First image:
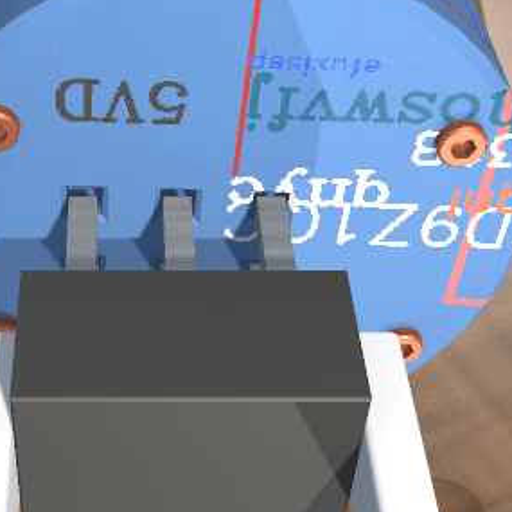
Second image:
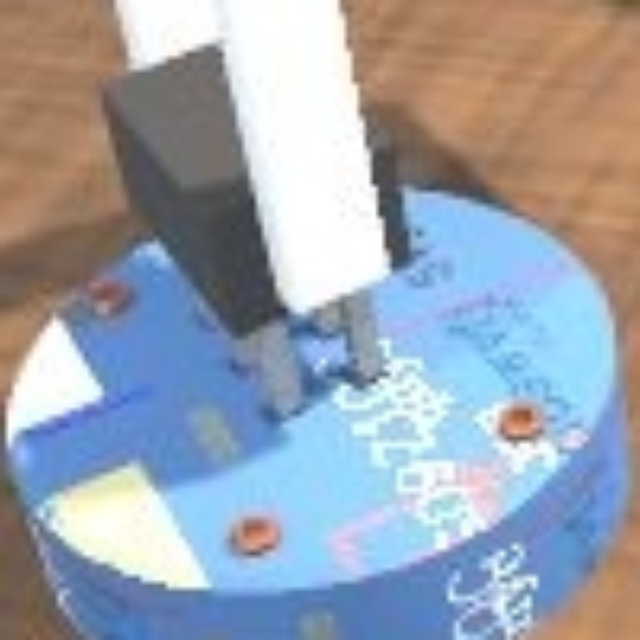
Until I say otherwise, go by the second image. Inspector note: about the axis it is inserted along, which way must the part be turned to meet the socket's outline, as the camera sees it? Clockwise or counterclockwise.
clockwise

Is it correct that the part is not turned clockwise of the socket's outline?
Yes

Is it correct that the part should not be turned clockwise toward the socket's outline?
No
